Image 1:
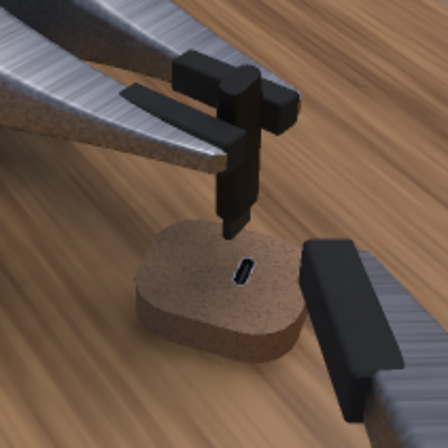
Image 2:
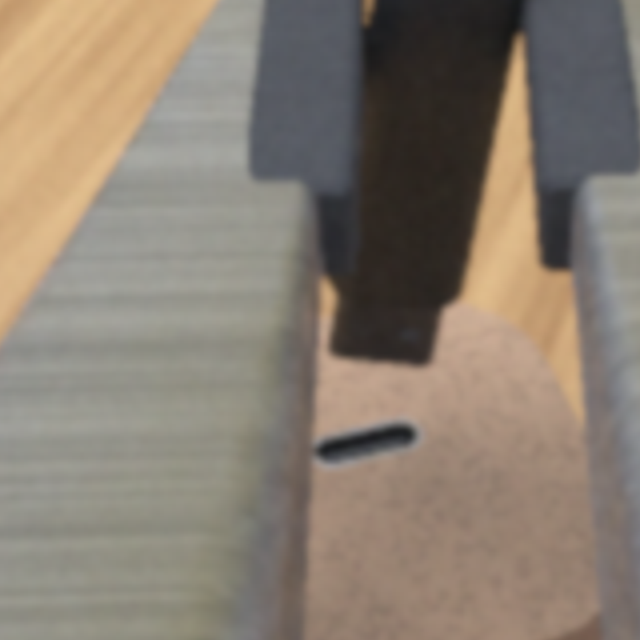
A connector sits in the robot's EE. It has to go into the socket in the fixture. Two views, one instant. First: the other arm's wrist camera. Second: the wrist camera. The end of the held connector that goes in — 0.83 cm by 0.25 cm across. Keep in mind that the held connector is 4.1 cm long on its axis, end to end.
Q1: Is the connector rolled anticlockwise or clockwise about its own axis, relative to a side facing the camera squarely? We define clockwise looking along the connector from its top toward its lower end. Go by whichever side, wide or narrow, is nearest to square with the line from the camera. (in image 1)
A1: Clockwise
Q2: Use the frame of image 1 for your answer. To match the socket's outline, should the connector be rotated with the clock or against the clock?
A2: against
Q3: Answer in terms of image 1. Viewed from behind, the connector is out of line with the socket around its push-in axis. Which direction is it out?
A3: Clockwise
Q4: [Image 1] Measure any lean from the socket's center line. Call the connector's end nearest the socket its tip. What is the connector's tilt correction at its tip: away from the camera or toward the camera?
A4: The tip needs 7° toward the camera.
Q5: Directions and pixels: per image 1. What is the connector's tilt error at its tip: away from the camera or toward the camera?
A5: The tip is off by 7° away from the camera.
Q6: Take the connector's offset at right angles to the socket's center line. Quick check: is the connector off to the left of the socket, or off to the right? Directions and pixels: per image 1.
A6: It's off to the left.
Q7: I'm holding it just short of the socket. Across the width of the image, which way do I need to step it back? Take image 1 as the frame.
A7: To the right.
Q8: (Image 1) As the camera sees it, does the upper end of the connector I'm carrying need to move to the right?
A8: Yes
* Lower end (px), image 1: (236, 228)
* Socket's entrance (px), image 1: (243, 271)
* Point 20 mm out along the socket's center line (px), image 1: (249, 201)
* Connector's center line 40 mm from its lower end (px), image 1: (240, 84)
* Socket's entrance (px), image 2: (367, 443)
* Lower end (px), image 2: (380, 354)
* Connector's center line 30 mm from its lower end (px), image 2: (443, 26)
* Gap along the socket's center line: 11.8 mm
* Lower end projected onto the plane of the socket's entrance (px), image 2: (374, 464)
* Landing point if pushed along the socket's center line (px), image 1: (233, 268)
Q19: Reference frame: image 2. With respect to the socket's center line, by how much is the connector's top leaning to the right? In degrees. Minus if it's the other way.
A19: 6
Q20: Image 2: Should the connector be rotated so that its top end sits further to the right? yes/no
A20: no
